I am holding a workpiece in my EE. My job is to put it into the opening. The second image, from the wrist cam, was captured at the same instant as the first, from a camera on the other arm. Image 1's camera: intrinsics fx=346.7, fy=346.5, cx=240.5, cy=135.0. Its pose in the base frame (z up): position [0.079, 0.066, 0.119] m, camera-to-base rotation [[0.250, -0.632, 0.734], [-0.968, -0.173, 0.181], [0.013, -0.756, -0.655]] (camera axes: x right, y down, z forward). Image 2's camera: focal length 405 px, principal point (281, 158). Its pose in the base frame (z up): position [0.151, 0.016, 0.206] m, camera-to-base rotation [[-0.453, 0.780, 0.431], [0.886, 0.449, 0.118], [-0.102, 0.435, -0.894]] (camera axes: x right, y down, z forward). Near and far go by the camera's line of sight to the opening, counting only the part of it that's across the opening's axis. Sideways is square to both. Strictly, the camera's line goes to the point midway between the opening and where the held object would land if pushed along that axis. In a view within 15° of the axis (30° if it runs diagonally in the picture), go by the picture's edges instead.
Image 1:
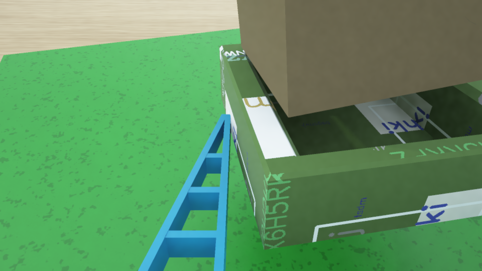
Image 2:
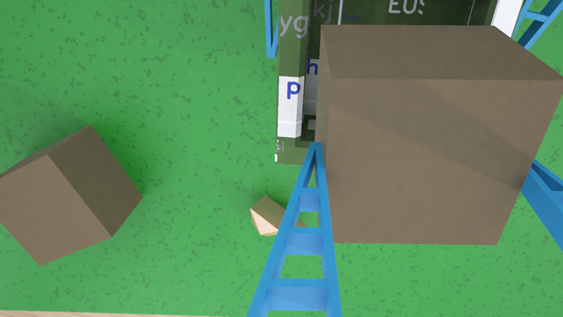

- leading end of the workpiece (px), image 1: (344, 59)
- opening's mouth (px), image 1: (362, 82)
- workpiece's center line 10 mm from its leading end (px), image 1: (347, 26)
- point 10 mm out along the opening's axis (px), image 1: (369, 50)
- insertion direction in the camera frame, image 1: [0.00, 0.82, 0.57]
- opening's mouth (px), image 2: (385, 79)
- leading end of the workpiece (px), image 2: (393, 102)
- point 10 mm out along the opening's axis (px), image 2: (388, 90)
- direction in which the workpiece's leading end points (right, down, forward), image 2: [0.02, -0.57, 0.82]
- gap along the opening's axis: 0.48 cm
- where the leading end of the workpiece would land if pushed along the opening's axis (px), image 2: (392, 97)
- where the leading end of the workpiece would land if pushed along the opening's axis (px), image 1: (342, 74)
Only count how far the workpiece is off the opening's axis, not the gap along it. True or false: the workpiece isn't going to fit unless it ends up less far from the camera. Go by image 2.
True
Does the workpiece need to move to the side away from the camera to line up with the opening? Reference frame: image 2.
No
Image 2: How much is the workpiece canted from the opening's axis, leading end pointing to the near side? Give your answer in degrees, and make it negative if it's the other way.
5
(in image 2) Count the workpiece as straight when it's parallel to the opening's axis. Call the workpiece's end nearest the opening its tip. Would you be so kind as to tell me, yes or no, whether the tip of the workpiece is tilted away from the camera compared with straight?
No
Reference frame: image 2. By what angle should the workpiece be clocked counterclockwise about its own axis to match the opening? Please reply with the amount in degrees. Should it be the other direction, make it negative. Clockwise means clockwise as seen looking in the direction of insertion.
-1
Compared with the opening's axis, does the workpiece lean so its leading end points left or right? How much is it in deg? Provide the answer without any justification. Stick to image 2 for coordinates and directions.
3° left
